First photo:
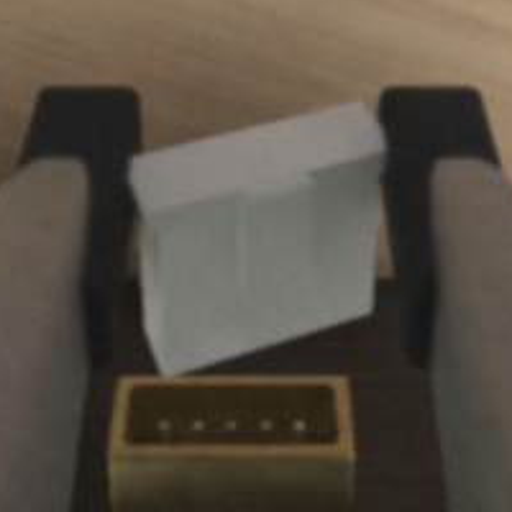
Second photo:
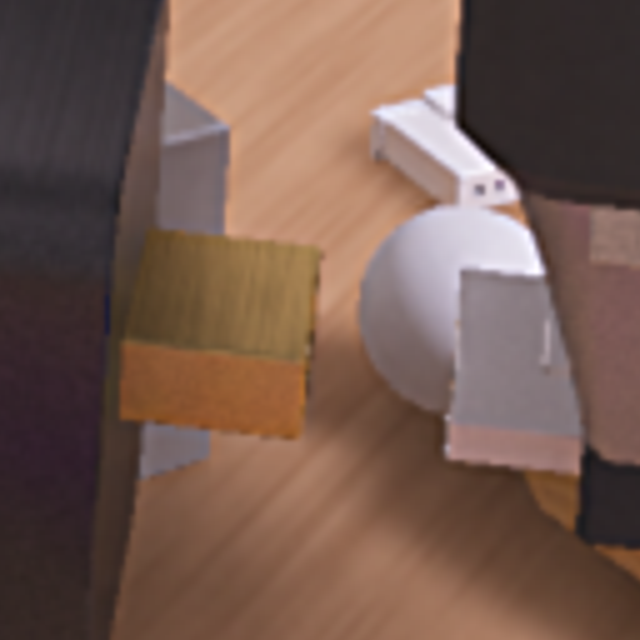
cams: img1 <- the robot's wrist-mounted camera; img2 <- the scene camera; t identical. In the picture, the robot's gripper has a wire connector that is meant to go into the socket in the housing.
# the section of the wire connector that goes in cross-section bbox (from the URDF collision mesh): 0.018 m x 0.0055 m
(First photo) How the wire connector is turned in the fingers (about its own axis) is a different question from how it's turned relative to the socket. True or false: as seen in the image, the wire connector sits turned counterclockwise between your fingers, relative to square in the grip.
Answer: True

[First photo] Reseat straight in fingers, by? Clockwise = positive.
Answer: +21°

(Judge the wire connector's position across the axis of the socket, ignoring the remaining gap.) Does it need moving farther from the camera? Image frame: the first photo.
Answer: Yes.

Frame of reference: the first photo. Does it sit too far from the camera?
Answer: No.

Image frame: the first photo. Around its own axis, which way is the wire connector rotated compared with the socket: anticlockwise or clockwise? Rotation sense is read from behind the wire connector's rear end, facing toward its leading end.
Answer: anticlockwise
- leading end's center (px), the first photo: [259, 320]
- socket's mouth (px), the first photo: [231, 414]
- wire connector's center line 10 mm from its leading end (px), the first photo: [259, 229]
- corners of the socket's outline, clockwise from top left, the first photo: [129, 384], [335, 384], [339, 445], [121, 445]
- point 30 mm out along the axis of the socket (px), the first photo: [227, 147]
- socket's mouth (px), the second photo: [311, 341]
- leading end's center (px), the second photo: [453, 361]
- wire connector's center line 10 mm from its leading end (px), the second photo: [565, 374]
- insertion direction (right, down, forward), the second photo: [-0.99, -0.09, 0.14]
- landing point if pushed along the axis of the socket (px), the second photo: [310, 345]
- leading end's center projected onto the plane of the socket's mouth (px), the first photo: [259, 425]
